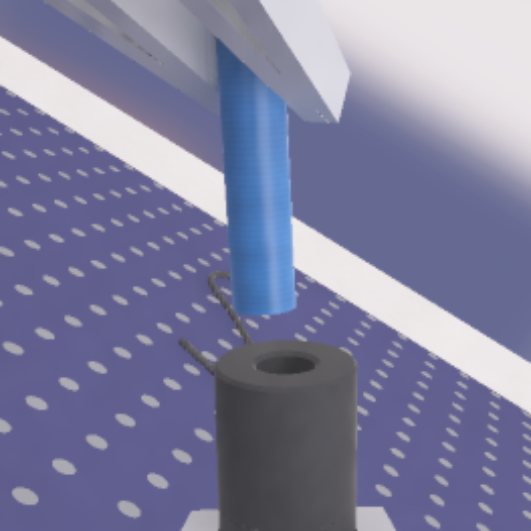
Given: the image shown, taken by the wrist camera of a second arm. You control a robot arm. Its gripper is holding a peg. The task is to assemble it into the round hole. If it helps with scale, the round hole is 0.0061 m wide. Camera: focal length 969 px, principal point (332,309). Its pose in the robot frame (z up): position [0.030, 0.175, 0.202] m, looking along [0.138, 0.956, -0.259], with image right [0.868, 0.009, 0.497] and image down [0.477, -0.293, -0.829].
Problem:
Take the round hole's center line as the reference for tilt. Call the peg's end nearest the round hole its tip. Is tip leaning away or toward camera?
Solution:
toward
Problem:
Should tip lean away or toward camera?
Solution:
away
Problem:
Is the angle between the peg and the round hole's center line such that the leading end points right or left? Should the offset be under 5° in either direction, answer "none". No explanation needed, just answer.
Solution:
none
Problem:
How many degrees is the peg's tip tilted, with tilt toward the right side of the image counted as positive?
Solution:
2°
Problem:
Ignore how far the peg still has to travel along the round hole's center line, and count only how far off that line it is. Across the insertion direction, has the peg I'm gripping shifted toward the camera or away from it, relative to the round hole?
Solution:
It has shifted toward the camera.
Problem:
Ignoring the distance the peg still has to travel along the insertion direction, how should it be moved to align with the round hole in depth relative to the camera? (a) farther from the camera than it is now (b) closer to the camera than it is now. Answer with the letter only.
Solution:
a
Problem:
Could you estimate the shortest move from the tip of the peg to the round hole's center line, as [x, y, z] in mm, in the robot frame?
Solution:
[1.1, 10.8, 0.6]
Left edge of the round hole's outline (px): (255,362)
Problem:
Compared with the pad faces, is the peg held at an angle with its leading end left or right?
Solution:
Right
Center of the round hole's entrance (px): (285,362)
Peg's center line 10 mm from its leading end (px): (258,194)
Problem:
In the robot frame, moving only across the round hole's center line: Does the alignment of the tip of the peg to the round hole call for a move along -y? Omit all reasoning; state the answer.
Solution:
No
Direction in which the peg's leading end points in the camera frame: [0.03, 0.97, 0.25]
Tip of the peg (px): (264,307)
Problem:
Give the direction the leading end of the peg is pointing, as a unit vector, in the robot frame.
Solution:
[0.53, -0.04, -0.85]
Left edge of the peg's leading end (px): (232,308)
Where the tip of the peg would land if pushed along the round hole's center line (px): (265,402)
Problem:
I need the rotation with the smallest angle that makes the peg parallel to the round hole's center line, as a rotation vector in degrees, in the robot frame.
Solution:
[2, 2, 1]
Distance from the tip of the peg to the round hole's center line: 10.9 mm
